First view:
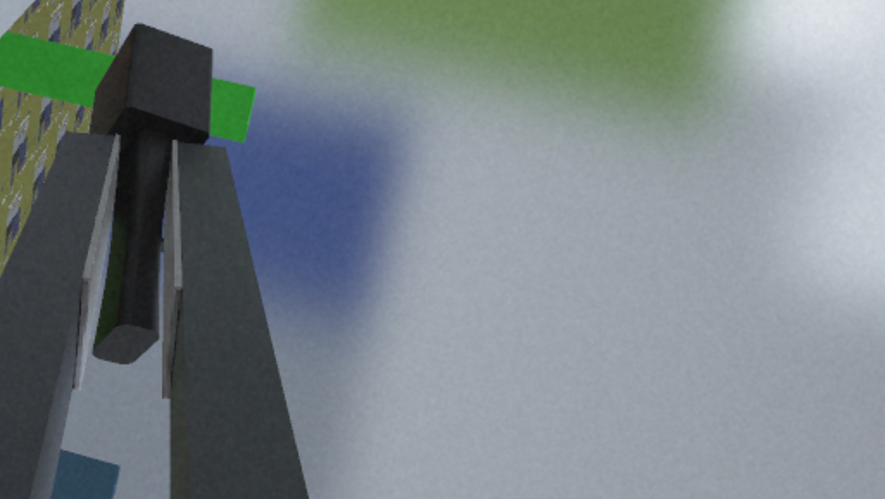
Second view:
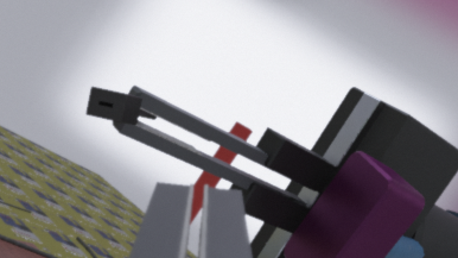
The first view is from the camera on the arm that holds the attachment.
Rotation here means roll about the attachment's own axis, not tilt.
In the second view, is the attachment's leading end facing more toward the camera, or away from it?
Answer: toward
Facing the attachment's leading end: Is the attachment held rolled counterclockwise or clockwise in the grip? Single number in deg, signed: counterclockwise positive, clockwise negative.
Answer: 20
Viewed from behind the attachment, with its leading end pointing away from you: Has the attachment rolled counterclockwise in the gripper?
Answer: no
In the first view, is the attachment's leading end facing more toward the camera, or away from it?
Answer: away
